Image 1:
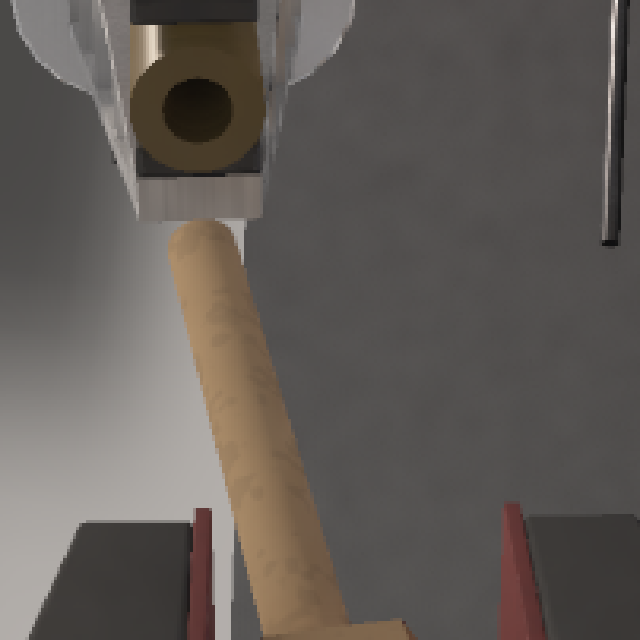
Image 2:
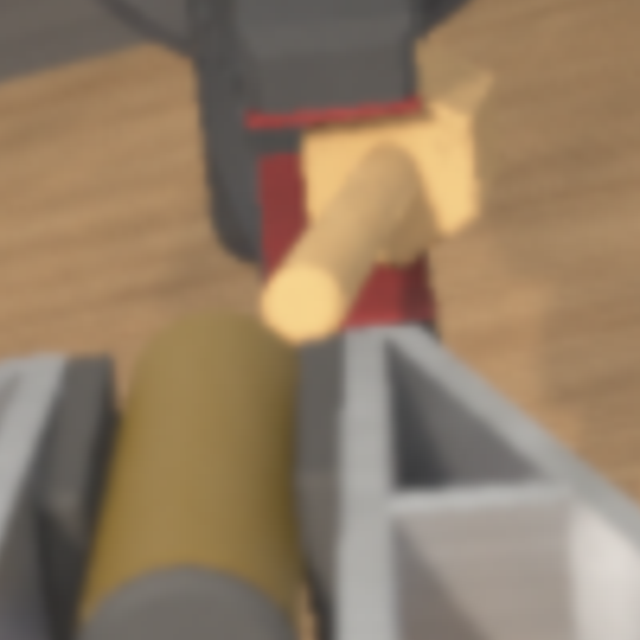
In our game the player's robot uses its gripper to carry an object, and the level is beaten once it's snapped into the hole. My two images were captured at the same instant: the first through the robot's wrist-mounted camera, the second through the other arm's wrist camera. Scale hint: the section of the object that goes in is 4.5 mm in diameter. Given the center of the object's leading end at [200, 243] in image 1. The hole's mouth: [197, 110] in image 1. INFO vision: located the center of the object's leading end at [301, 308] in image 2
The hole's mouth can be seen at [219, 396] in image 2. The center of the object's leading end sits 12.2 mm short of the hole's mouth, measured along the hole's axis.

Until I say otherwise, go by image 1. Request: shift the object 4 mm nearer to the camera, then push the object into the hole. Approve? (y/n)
No. Swing the object's back end 7° to the left and 7° nearer to the camera, pivoting on its leading end. Then make that move, and push it straight in.
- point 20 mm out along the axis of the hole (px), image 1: [204, 240]
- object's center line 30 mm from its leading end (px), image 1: [282, 541]
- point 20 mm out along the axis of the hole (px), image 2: [233, 273]
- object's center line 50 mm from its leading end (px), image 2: [399, 158]
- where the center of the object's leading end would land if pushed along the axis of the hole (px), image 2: [298, 386]
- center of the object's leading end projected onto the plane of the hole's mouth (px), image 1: [196, 164]
